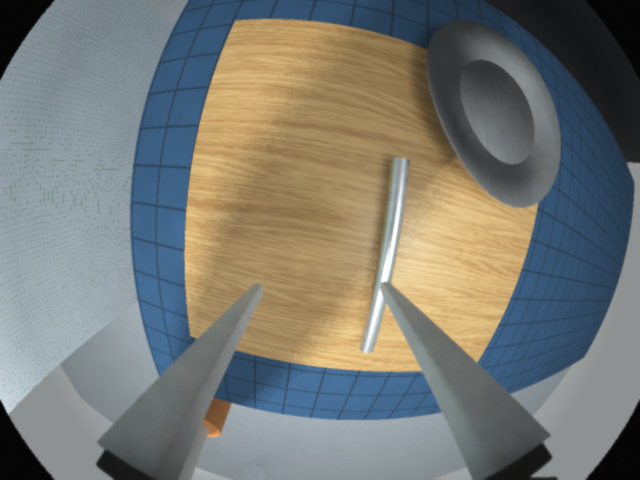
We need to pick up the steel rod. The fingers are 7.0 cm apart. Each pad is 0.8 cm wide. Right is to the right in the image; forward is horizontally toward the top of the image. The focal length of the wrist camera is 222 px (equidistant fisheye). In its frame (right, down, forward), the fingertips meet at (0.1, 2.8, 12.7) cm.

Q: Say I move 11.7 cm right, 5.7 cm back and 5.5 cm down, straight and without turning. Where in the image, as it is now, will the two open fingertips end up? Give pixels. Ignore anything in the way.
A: (406, 314) and (464, 306)

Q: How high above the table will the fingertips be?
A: 2.6 cm

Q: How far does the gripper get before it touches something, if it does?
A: All the way
